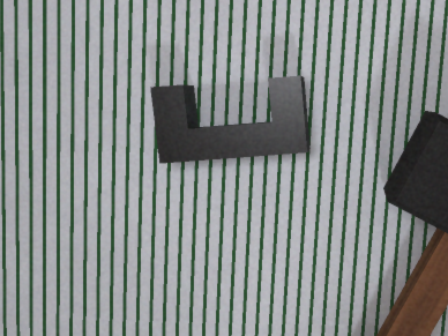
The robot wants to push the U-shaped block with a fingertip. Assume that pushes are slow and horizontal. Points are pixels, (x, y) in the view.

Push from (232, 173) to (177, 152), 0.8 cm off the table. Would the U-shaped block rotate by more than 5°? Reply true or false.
true
